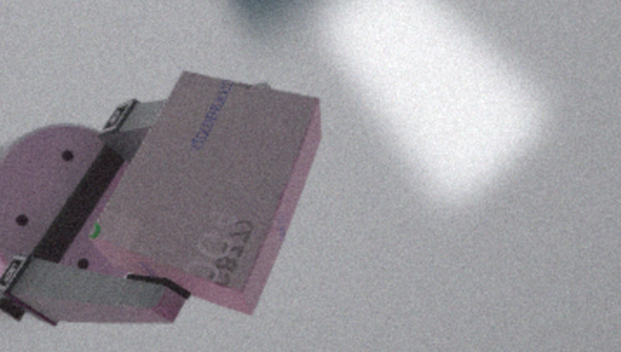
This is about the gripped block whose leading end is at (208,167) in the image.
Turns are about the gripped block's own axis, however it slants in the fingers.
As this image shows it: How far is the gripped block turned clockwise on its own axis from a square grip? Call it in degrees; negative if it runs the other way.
-2
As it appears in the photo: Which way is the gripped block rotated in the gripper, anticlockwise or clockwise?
anticlockwise
